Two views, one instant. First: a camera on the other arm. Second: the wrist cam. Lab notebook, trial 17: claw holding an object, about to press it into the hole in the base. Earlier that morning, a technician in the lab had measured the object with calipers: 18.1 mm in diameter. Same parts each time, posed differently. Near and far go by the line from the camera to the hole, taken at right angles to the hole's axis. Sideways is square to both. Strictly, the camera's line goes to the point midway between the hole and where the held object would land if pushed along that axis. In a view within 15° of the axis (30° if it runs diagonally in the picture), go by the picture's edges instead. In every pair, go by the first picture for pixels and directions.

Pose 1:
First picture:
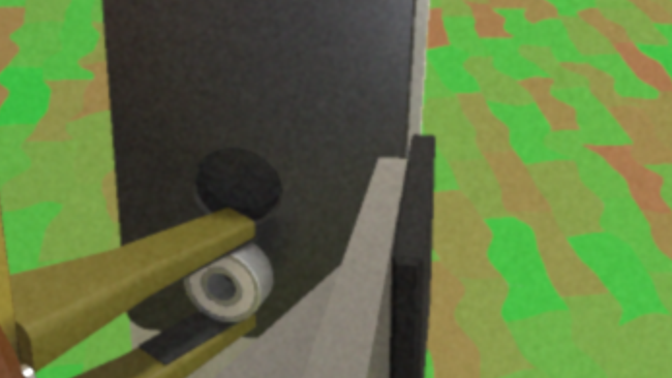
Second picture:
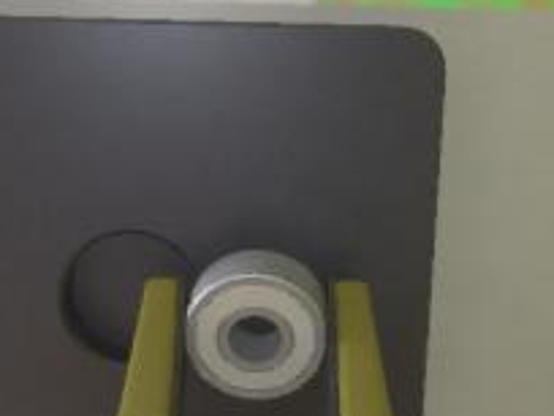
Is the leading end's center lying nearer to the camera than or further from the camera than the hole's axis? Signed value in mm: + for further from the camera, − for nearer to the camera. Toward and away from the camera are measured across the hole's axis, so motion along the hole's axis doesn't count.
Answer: 16

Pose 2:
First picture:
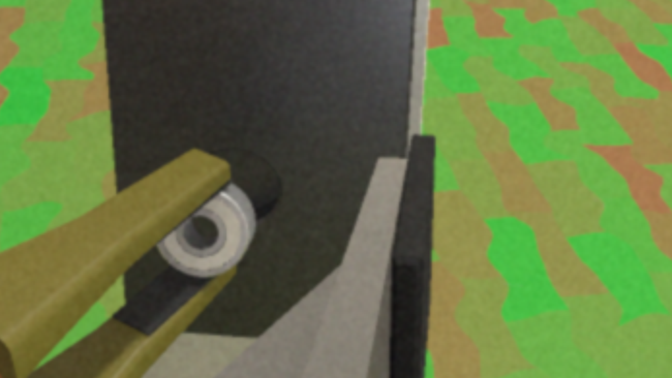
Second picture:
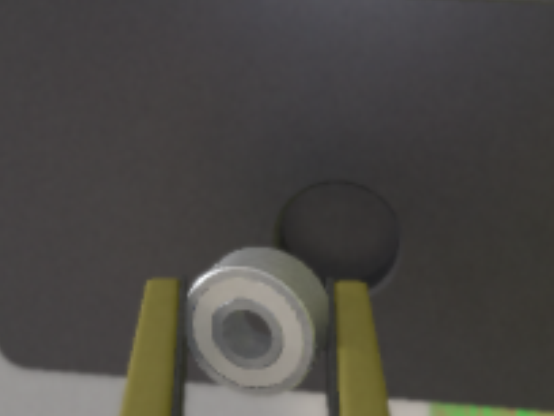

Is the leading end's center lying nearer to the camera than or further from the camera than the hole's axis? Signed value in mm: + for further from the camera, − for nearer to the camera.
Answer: -7

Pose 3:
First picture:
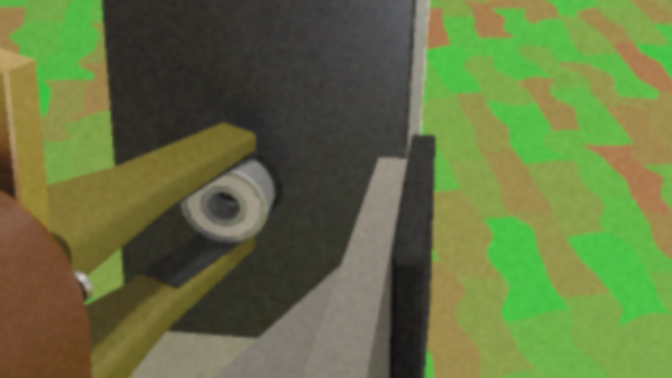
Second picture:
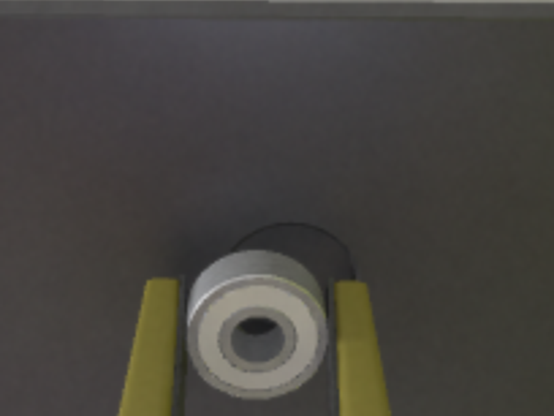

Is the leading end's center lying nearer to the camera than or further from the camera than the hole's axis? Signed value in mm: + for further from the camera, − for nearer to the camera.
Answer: -5

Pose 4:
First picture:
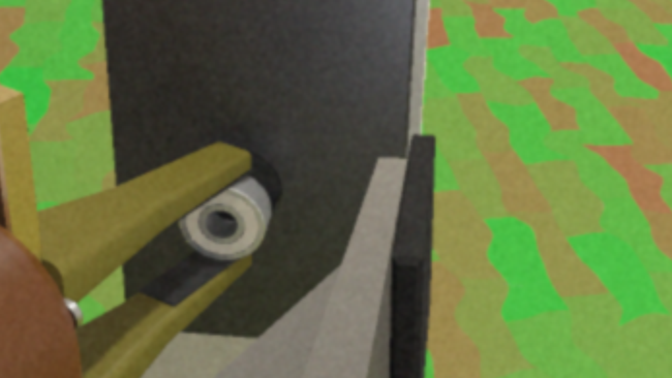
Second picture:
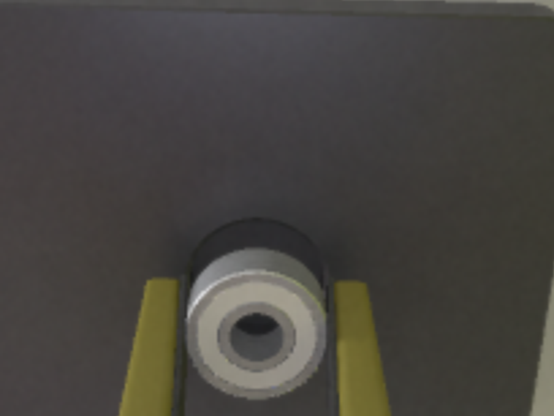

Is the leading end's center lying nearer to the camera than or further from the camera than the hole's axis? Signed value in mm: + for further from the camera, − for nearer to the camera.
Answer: 0

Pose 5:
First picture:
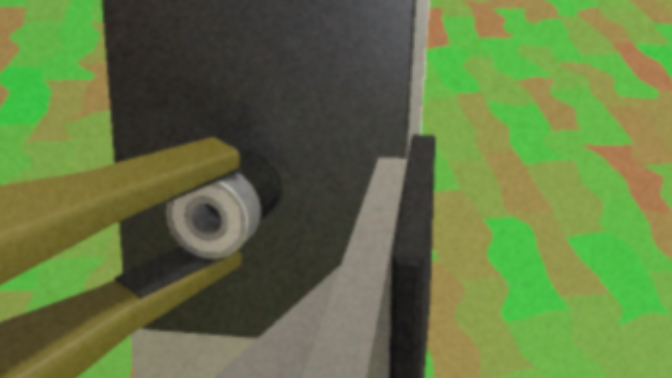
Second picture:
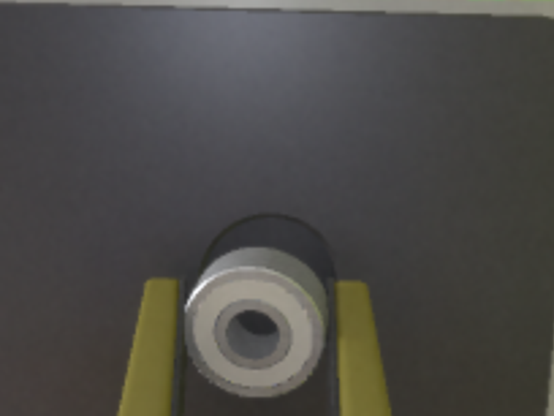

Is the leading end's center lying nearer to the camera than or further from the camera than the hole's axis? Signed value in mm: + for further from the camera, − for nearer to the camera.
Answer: -1

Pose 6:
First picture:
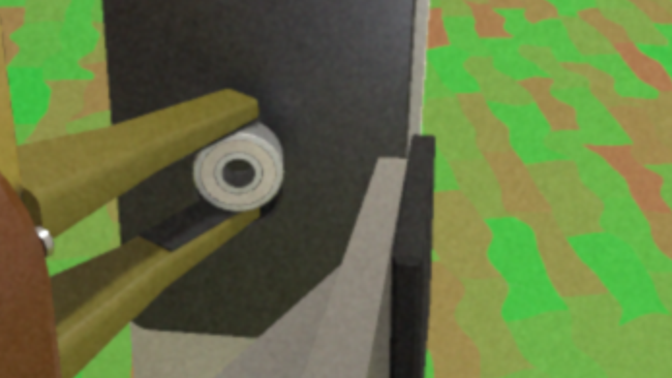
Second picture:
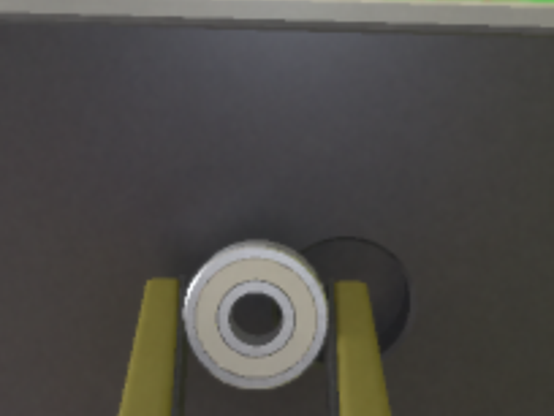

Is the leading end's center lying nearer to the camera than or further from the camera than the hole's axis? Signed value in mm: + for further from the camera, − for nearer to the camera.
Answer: -12
